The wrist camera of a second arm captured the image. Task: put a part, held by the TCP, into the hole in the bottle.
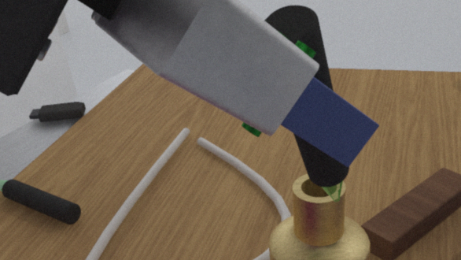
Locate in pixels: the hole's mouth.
x=318, y=186

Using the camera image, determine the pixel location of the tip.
x=336, y=199

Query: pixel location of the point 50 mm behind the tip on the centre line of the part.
x=314, y=120

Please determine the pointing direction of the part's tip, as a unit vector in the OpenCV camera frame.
[0.29, 0.47, 0.83]

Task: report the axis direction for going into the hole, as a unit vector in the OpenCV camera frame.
[0.09, 0.81, 0.58]

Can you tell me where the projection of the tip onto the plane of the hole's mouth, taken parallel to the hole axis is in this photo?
x=336, y=206

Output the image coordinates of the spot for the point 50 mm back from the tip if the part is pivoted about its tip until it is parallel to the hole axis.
x=340, y=73

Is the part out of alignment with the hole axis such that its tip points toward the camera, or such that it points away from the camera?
away

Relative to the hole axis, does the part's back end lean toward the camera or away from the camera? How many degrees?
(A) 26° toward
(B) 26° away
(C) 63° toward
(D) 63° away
A

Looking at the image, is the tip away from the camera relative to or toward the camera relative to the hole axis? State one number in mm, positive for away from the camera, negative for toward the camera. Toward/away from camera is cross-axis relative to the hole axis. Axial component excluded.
-12.6

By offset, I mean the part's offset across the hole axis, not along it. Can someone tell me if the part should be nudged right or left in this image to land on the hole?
It should be nudged left.

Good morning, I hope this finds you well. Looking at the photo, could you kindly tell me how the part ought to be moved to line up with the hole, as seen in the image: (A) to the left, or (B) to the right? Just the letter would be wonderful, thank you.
A

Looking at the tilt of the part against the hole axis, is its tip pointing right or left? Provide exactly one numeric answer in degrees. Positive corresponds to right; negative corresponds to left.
9
